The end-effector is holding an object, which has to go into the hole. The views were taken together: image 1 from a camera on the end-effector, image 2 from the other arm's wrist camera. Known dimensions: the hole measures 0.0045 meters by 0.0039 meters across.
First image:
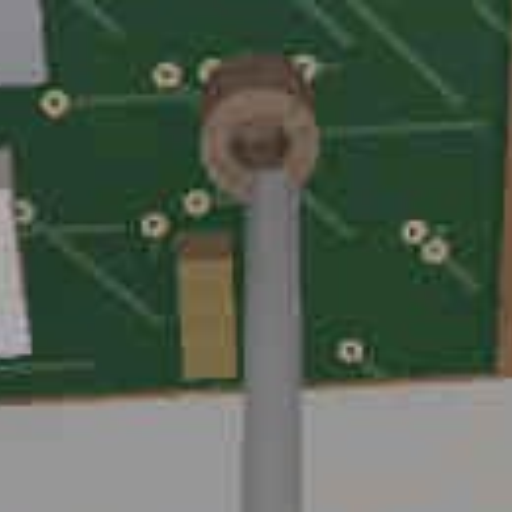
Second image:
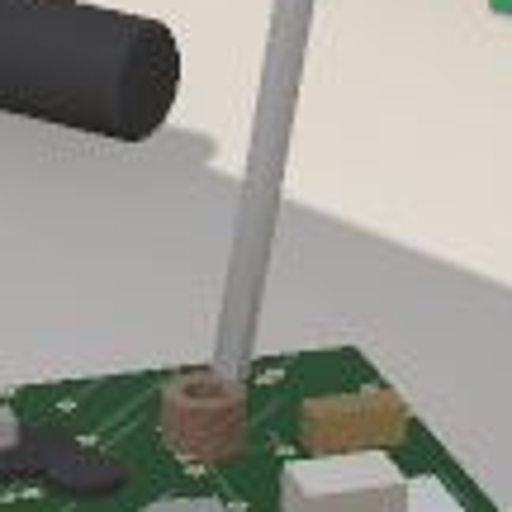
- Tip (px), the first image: [273, 189]
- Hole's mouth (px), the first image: [260, 146]
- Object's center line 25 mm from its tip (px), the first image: [272, 429]
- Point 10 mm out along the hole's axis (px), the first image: [267, 219]
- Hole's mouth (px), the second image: [204, 389]
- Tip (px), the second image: [229, 375]
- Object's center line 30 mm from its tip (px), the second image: [278, 93]
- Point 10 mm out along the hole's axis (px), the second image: [205, 296]
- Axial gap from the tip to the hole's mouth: 0.9 mm
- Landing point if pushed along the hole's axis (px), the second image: [229, 383]
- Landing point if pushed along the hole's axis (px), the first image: [272, 183]

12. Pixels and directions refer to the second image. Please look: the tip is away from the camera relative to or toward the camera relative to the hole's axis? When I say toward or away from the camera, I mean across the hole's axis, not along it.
Away

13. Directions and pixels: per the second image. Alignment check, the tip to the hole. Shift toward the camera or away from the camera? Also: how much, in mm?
Toward, 1.6 mm

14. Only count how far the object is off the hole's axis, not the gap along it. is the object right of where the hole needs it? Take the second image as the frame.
yes

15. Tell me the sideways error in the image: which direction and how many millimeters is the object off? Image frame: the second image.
Right, 2.4 mm

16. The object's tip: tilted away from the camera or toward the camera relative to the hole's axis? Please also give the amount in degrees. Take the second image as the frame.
Away, 1.1°
